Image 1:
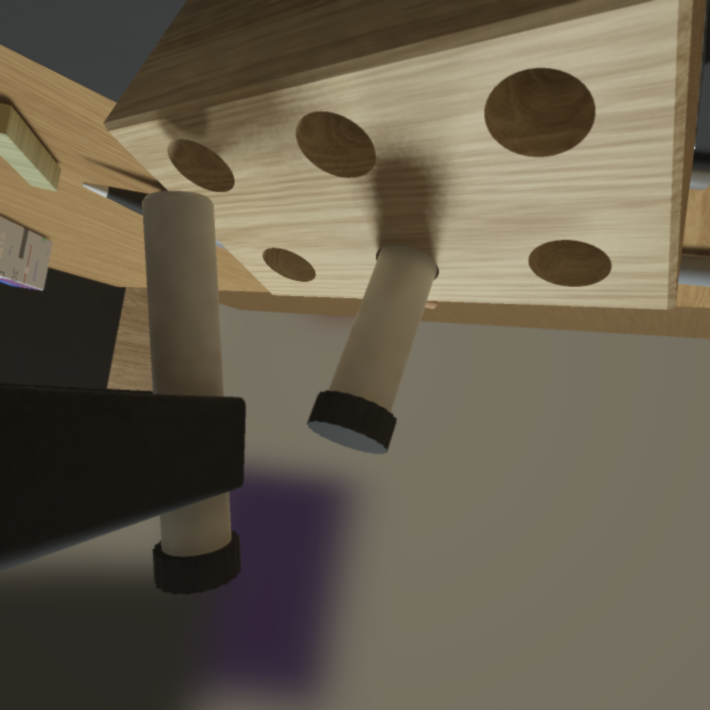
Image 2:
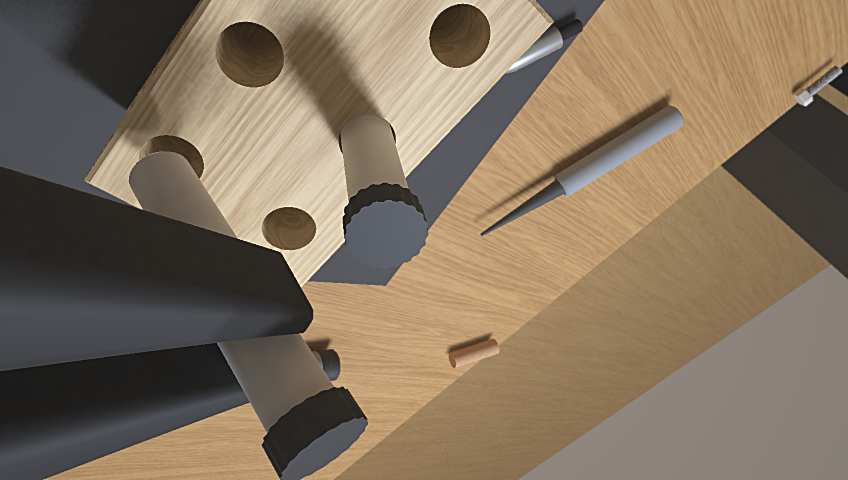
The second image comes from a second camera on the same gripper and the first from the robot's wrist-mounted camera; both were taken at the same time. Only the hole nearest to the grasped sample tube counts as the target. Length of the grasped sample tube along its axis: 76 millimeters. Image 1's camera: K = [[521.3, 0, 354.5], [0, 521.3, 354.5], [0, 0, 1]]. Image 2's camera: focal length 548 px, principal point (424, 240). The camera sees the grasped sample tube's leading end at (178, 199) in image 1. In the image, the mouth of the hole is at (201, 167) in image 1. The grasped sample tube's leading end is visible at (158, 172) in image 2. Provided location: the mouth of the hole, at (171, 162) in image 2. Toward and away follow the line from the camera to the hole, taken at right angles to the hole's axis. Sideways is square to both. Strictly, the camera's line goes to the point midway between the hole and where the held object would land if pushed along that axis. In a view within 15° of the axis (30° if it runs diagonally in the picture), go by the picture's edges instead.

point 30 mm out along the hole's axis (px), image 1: (135, 283)
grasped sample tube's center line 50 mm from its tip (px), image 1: (191, 446)
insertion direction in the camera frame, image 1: [0.32, -0.88, 0.35]
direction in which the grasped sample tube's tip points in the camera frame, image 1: [-0.04, -1.00, -0.03]
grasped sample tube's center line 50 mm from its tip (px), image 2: (256, 334)
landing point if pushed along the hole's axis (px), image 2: (168, 150)
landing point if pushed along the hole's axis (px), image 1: (202, 157)
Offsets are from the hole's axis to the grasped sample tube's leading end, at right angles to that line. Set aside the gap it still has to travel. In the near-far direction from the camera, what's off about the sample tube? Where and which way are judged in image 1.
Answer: It's too near the camera.
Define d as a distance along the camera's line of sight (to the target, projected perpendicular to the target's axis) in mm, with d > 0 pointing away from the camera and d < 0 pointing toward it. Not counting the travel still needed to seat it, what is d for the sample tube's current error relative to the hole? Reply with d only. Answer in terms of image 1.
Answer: -3
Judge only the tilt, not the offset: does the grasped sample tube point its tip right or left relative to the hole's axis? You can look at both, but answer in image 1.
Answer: left
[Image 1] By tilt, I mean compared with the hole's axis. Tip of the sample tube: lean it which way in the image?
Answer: Right
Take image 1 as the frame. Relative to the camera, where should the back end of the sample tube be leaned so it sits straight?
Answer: Toward the camera
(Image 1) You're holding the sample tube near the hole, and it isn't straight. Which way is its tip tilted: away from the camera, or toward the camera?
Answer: toward
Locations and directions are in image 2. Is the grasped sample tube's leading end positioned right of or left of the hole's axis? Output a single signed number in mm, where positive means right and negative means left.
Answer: -2
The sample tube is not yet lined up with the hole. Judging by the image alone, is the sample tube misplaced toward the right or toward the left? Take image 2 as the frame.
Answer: Toward the left
